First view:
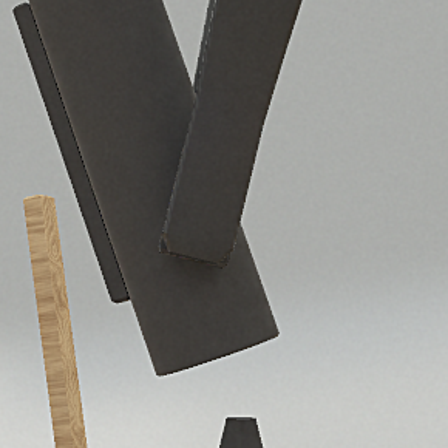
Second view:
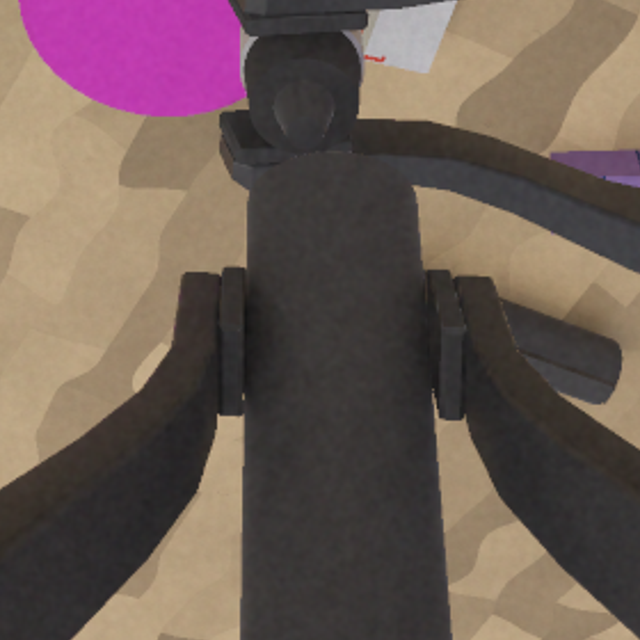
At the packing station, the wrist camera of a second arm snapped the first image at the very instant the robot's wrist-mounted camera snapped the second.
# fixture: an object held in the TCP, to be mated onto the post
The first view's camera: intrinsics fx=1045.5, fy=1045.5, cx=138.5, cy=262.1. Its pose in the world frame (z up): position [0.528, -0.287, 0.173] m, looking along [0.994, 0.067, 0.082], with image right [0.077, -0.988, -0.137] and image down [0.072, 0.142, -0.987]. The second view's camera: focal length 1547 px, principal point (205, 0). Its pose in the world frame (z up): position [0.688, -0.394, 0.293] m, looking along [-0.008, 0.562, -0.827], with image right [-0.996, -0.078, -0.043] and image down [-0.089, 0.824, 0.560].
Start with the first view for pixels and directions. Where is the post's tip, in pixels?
(241, 418)
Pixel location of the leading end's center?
(218, 356)
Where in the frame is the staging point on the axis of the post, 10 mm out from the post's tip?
(240, 345)
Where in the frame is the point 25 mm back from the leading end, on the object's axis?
(158, 183)
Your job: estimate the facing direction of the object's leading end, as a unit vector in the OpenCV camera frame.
[0.32, 0.94, -0.07]
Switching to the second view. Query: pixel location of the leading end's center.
(332, 203)
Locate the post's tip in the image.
(305, 133)
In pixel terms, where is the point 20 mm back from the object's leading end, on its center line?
(337, 370)
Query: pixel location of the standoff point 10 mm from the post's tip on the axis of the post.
(308, 183)
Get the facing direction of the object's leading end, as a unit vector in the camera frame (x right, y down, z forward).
[0.03, -0.71, 0.71]
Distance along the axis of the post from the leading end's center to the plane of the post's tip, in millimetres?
8.6 mm
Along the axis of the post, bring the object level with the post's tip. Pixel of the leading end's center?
(328, 159)
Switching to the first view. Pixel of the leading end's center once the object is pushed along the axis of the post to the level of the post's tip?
(218, 419)
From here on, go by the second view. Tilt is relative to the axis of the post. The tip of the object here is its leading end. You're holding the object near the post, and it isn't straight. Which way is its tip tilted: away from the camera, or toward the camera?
toward
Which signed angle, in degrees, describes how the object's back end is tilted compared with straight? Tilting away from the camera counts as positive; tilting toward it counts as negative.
+19°
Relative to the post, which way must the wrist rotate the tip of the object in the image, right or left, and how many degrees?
Left, 2 degrees
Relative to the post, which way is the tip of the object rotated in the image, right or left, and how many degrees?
Right, 2 degrees
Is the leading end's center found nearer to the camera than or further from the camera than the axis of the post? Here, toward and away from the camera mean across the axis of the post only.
Further
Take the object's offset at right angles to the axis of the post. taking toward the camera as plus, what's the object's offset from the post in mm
-3.6 mm
